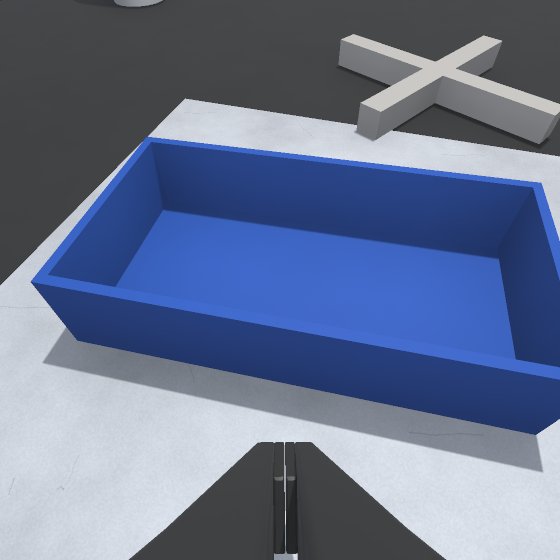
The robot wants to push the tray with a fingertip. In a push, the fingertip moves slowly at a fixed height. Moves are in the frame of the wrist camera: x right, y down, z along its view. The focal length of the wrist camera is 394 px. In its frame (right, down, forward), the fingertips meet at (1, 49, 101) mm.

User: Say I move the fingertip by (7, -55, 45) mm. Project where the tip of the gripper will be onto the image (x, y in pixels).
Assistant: (303, 264)

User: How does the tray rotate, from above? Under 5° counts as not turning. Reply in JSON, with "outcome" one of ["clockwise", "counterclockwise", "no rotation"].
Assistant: {"outcome": "no rotation"}

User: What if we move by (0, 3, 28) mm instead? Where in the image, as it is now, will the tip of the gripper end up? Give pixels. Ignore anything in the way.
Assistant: (284, 440)

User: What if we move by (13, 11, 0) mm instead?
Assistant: (335, 514)
